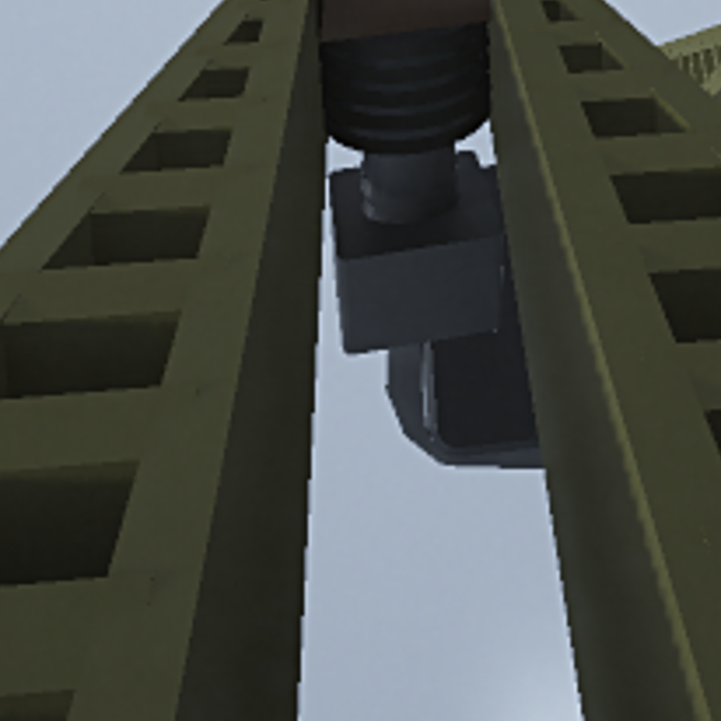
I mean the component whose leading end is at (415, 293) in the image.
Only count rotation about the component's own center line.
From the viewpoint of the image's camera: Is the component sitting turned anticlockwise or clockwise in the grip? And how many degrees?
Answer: Anticlockwise, 7 degrees
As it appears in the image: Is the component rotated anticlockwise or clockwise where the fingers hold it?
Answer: Anticlockwise
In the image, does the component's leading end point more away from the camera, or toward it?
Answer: Away
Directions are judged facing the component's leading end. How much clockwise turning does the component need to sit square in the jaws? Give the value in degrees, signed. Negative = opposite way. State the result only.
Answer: -7
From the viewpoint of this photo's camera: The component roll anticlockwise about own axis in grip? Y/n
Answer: Yes
